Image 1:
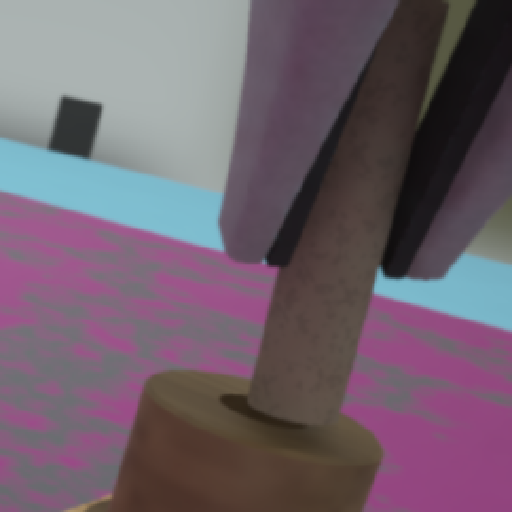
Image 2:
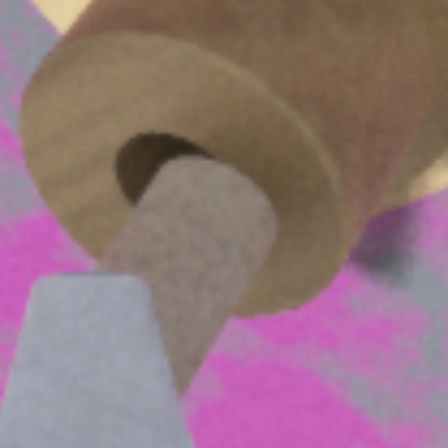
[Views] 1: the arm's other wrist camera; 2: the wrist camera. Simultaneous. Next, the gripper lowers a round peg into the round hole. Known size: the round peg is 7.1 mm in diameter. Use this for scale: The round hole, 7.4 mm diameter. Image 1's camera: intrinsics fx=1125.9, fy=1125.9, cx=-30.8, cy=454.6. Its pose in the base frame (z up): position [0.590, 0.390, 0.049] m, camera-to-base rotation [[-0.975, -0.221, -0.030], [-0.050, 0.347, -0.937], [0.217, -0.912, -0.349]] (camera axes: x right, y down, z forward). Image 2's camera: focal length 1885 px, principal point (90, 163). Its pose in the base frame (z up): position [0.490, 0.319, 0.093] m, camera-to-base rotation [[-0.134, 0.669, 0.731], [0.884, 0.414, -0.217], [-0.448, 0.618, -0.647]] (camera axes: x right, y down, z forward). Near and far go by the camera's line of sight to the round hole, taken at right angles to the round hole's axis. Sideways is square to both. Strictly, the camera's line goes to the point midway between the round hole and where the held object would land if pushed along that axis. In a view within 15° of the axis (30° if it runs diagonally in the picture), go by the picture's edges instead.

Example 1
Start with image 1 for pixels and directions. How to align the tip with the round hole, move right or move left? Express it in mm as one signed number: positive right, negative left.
-2
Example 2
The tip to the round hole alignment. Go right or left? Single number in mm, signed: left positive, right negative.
2
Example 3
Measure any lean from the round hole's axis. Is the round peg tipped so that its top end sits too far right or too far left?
left
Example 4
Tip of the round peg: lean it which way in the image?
Left
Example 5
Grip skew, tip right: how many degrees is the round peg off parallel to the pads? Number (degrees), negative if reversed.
-2
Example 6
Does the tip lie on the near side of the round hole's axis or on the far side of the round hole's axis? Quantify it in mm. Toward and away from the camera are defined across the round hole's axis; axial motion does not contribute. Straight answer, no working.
2 mm to the near side
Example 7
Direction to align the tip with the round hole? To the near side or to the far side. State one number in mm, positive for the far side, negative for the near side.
2
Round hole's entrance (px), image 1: (263, 410)
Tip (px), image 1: (292, 409)
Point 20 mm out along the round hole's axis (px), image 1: (345, 164)
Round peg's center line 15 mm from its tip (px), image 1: (340, 218)
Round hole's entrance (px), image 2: (176, 186)
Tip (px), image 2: (216, 206)
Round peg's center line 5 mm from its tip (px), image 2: (174, 273)
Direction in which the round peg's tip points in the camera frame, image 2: [0.46, -0.66, 0.58]
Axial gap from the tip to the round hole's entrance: 1 mm
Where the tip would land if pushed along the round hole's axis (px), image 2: (226, 191)
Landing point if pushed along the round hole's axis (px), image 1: (287, 425)
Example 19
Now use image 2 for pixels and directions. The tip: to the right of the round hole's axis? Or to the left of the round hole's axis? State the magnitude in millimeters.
2 mm right
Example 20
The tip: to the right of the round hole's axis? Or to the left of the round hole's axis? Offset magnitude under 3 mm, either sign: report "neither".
neither
